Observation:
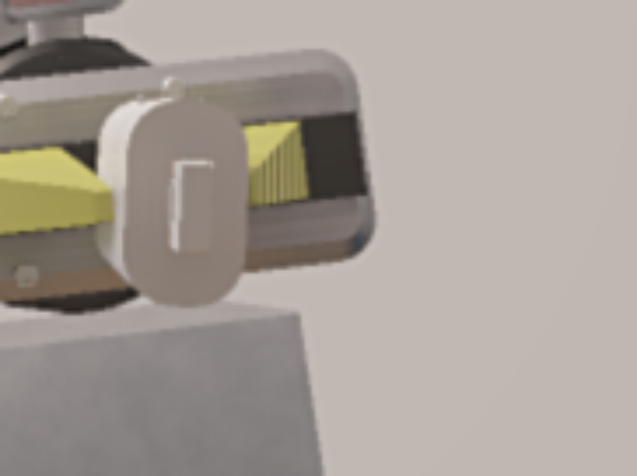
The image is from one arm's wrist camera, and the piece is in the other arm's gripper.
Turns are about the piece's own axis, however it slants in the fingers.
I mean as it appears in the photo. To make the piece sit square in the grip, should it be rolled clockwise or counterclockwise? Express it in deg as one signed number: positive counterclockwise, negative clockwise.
9

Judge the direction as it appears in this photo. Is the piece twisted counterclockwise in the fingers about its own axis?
no

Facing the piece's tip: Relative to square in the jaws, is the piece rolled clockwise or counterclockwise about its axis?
clockwise
